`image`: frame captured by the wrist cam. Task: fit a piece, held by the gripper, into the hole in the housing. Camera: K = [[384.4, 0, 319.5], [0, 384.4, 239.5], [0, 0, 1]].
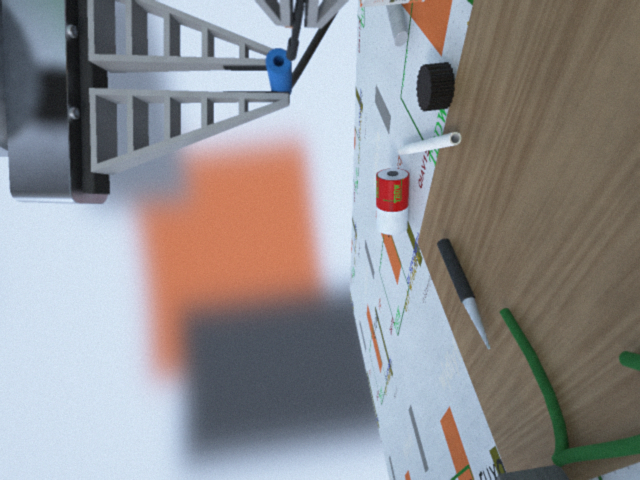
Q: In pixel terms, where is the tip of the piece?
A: (291,57)
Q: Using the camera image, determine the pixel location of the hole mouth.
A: (278,61)
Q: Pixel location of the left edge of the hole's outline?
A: (273,61)
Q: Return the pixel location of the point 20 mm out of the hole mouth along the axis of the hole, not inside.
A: (276,38)
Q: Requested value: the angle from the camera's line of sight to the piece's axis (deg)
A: 29°
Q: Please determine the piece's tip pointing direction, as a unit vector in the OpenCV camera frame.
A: [-0.16, 0.05, 0.99]
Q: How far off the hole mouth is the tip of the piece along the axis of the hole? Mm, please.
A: 10 mm
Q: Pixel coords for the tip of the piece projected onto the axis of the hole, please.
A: (277,50)
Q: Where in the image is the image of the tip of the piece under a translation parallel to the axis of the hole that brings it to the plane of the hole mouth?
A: (291,67)
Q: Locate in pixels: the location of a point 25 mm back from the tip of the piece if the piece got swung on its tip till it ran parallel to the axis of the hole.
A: (290,24)
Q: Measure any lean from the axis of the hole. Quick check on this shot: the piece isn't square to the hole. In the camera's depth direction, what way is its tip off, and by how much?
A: Toward the camera, 8°
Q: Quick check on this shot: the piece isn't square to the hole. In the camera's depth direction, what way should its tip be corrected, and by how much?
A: Away from the camera, 8°
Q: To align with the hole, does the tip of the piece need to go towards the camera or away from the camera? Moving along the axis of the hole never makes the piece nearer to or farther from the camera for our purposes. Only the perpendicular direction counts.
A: Away
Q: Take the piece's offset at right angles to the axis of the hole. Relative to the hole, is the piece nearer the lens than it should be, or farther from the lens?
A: Nearer
